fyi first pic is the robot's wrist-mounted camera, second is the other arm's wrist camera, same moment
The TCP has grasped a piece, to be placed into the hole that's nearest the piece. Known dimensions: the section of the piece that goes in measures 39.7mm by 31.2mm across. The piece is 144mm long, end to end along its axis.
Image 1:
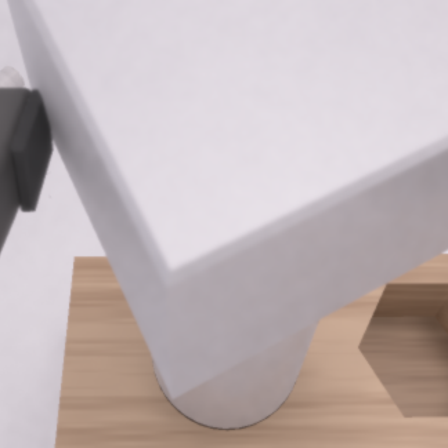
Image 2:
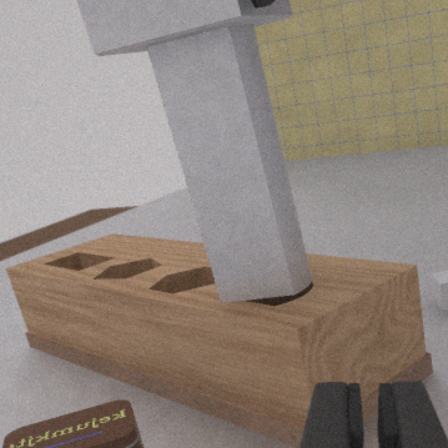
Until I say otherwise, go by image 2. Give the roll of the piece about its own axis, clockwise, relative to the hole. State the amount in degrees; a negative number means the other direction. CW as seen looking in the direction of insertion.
-28
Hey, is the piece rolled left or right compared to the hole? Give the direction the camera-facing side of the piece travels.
right
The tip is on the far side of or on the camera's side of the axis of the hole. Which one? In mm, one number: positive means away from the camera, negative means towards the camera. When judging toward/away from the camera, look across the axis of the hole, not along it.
0.0
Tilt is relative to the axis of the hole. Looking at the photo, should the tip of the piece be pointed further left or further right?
It should be pointed further left.
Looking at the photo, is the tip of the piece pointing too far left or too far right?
It's pointing too far right.
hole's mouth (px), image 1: (226, 348)
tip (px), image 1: (226, 347)
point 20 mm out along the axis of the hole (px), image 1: (226, 326)
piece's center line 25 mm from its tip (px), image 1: (230, 315)
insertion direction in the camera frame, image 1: [0.01, 0.59, 0.81]
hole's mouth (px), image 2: (266, 291)
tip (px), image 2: (266, 289)
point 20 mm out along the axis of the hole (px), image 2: (257, 246)
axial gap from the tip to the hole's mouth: 1.3 mm
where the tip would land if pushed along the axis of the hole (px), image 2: (266, 291)
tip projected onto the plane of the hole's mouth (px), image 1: (226, 348)
